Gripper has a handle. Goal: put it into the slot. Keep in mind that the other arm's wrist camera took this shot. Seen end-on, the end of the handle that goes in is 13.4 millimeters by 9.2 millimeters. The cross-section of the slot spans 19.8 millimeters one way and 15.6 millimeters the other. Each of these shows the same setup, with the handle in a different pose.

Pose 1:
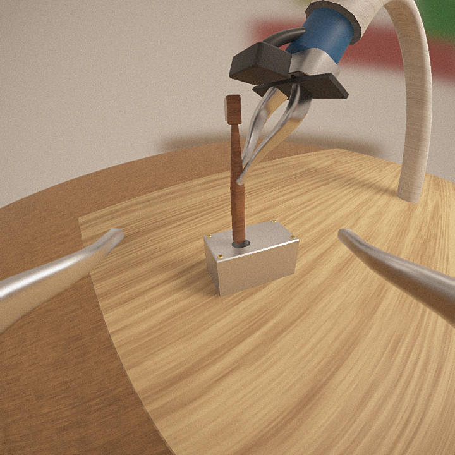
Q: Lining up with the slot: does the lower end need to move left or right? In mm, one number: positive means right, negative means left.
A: 1.9
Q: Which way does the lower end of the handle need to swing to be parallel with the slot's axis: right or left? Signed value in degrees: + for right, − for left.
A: 0
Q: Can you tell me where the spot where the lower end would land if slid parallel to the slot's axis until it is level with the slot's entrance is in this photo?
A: x=239, y=244
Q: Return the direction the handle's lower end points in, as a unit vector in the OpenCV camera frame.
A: [0.05, 0.87, 0.49]

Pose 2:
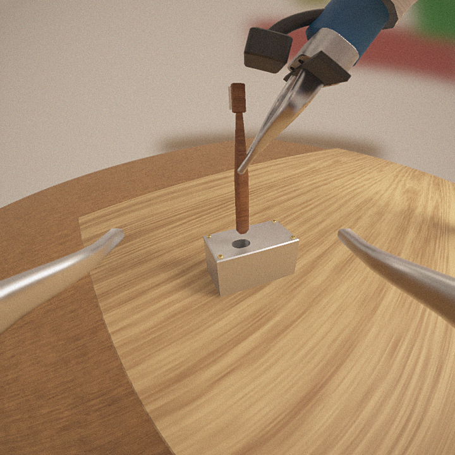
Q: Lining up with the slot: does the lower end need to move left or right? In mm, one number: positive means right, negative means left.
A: -2.0
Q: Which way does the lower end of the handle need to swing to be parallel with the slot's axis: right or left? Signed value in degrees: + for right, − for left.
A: 0
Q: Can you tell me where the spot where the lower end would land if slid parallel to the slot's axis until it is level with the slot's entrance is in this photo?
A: x=242, y=243
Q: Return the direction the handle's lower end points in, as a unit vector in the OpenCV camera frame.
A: [0.05, 0.86, 0.50]

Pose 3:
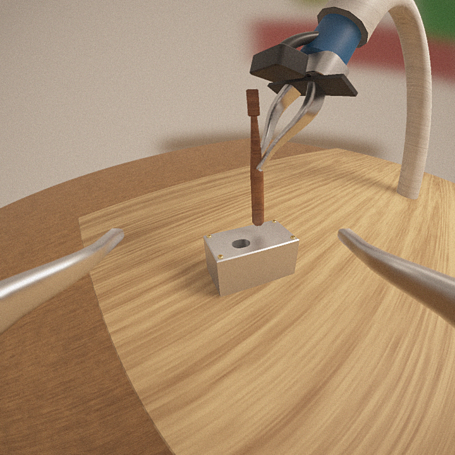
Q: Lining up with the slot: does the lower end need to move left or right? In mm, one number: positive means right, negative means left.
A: -18.6
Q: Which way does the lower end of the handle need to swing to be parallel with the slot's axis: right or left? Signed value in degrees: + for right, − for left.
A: -2
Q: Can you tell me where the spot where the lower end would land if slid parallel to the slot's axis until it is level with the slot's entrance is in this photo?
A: x=258, y=231
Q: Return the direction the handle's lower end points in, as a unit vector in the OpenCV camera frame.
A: [0.08, 0.86, 0.50]

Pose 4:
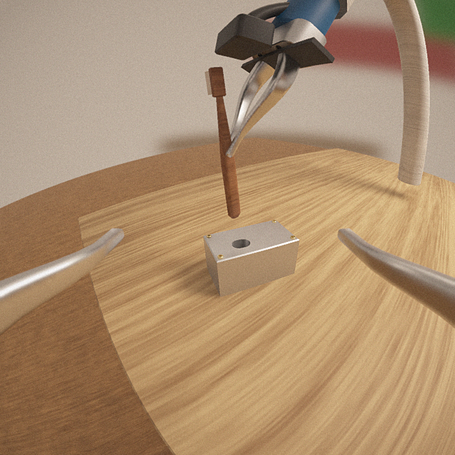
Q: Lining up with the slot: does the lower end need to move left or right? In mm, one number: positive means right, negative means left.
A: 5.5
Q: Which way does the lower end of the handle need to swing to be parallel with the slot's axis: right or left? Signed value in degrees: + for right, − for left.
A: -4
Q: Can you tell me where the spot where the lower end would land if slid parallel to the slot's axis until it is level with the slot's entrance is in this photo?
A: x=235, y=240
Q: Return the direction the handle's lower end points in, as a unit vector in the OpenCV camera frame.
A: [0.12, 0.83, 0.55]

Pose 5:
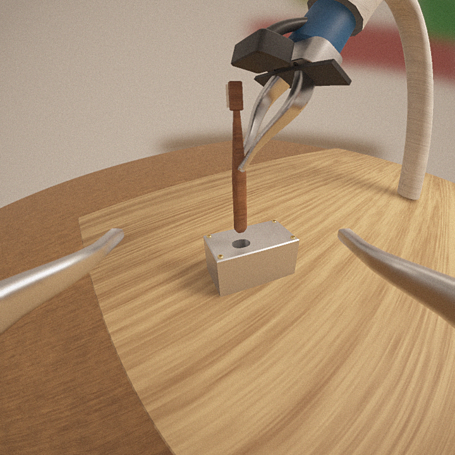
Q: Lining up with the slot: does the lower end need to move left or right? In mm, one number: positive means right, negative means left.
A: 0.0
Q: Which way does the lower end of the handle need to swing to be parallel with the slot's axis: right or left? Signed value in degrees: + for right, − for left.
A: 0
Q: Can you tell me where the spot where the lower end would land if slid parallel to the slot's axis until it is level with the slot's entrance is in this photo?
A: x=240, y=243
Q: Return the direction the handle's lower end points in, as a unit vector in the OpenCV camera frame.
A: [0.05, 0.87, 0.49]

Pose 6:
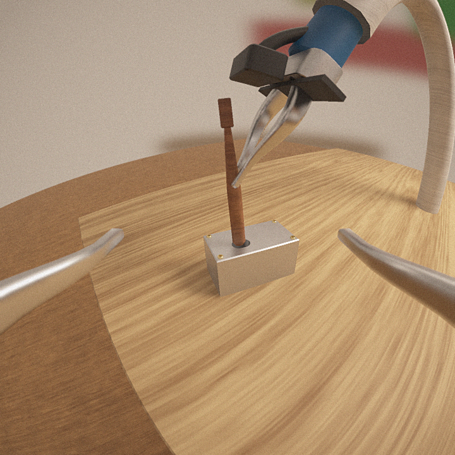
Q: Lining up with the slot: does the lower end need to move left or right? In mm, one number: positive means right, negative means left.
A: 1.8
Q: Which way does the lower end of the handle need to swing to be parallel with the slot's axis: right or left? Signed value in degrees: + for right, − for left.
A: -3
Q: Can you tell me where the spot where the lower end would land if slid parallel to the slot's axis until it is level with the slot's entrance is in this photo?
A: x=239, y=244
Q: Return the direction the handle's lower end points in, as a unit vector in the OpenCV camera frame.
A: [0.11, 0.88, 0.46]

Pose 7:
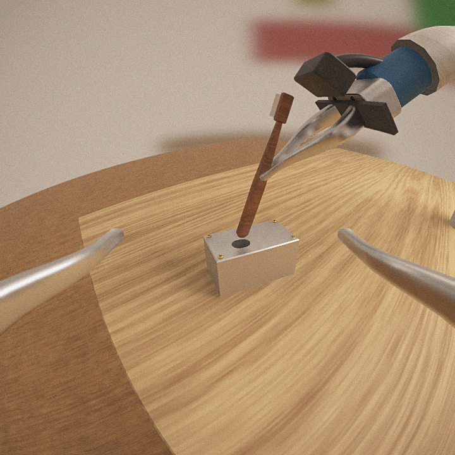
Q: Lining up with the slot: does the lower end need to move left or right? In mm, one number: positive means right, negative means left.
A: -0.4
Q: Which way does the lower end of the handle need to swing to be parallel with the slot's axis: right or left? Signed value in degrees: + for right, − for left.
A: 18
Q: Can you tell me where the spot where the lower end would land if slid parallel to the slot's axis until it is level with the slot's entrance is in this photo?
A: x=241, y=244
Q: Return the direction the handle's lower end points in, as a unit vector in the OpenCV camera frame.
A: [-0.26, 0.84, 0.48]

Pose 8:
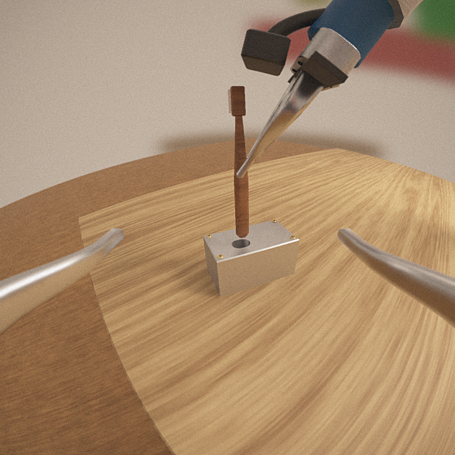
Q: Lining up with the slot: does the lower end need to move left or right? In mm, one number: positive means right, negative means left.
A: -1.7
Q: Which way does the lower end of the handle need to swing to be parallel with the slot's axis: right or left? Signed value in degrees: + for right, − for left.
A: 0
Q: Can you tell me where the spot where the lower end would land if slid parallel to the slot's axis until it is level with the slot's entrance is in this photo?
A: x=242, y=244
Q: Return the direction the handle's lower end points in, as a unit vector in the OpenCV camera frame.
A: [0.05, 0.87, 0.49]
